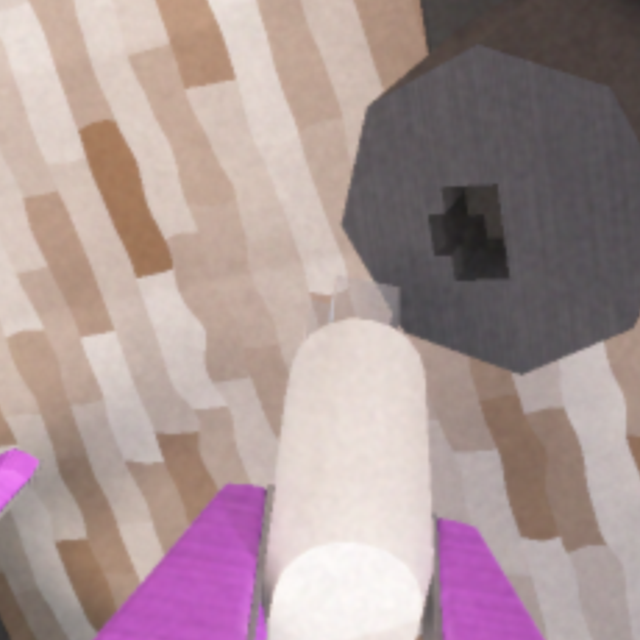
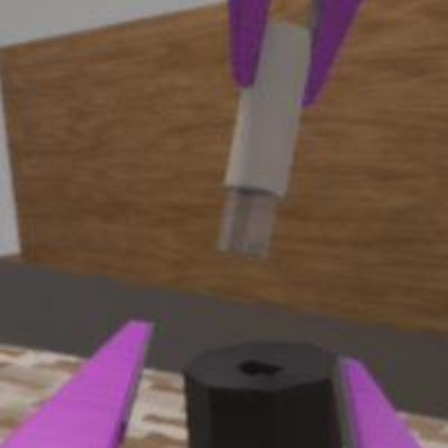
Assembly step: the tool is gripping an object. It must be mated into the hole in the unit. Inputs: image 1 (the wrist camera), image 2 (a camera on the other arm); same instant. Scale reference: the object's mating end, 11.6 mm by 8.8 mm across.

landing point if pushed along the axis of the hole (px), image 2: [247, 372]
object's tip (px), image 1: [357, 330]
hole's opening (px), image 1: [475, 233]
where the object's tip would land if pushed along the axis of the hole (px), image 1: [439, 232]
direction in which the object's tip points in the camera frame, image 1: [0.02, -0.47, 0.88]
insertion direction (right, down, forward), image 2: [0.04, 0.97, 0.25]
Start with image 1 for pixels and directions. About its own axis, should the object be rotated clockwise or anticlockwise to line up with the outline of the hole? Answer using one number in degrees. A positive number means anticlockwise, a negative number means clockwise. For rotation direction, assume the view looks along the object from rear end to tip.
21
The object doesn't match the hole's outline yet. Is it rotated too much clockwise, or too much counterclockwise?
It's rotated too much clockwise.
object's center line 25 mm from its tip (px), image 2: [261, 152]
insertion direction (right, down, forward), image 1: [0.34, -0.46, 0.82]
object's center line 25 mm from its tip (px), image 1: [352, 439]
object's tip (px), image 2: [241, 255]
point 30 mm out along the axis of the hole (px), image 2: [255, 251]
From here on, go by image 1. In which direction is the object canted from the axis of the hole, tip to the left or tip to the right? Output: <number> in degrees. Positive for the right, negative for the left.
-19
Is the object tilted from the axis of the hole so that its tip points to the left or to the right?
left
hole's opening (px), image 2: [259, 367]
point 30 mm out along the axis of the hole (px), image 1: [397, 333]
